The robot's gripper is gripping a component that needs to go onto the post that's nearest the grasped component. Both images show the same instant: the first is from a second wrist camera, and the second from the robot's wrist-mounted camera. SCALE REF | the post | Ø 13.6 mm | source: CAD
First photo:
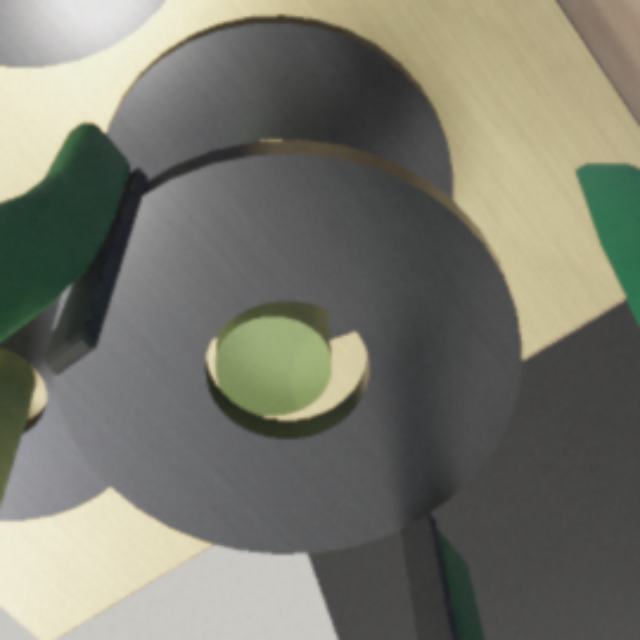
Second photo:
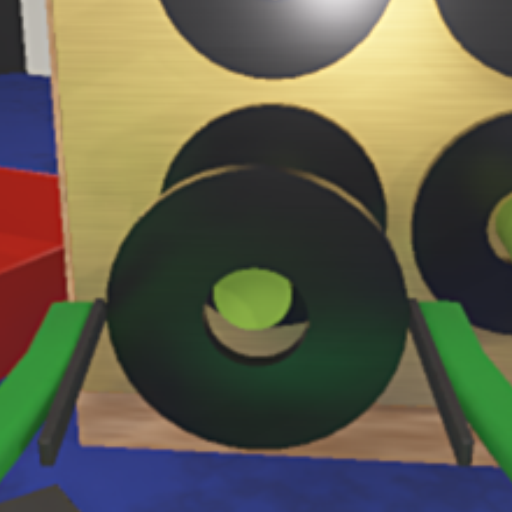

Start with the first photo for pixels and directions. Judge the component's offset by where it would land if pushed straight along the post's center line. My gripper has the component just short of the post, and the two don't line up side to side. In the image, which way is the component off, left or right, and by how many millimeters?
Right, 2 mm
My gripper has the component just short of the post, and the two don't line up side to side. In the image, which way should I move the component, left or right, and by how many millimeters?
Left, 2 mm
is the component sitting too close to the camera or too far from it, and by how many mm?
too close to the camera, 2 mm
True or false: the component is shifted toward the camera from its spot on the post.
True
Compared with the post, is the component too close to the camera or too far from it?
Too close
